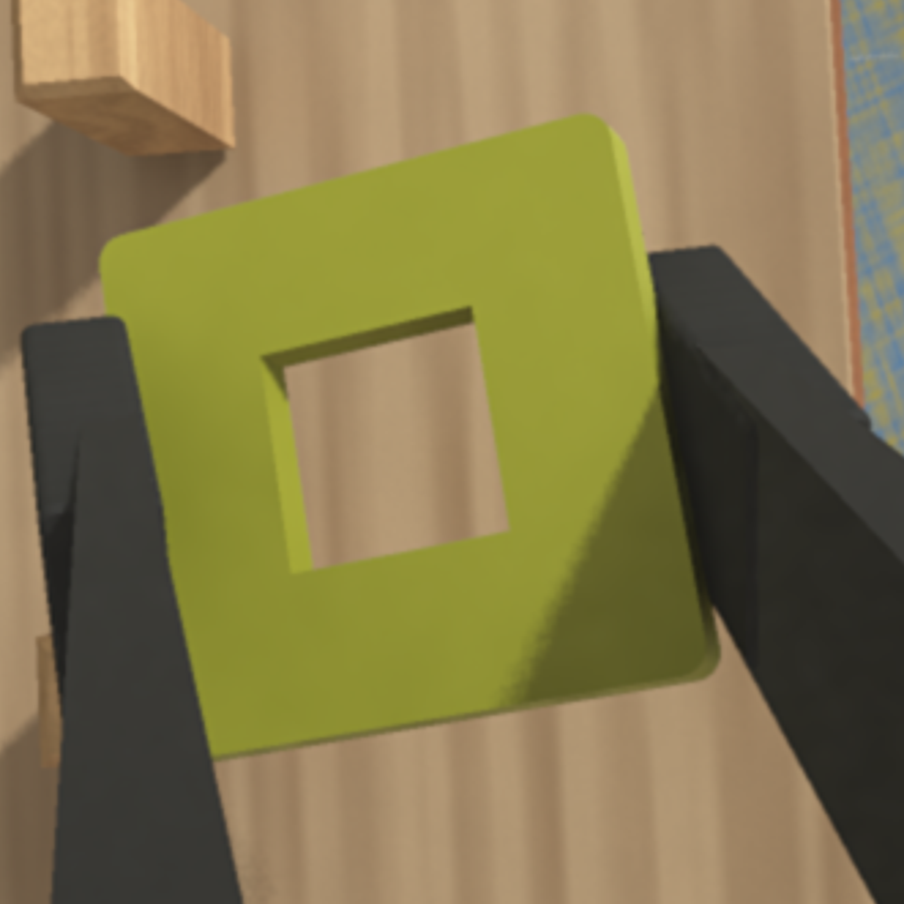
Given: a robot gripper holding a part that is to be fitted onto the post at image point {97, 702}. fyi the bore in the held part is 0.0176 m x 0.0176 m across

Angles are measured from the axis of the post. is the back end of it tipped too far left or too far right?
left
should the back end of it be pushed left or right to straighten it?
right
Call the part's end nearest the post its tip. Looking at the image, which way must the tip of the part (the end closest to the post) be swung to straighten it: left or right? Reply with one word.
left
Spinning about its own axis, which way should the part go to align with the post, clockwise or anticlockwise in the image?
It should go clockwise.
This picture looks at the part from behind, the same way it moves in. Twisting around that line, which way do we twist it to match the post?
Clockwise.
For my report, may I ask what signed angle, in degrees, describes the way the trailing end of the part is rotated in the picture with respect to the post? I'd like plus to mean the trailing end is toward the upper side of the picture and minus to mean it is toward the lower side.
+8°
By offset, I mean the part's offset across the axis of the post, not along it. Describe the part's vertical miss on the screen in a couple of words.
Too far up
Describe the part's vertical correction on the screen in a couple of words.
Move it down
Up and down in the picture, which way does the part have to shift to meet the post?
Down
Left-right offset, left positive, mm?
-30.4 mm
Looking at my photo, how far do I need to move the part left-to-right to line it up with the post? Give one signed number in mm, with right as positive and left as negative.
-30.4 mm
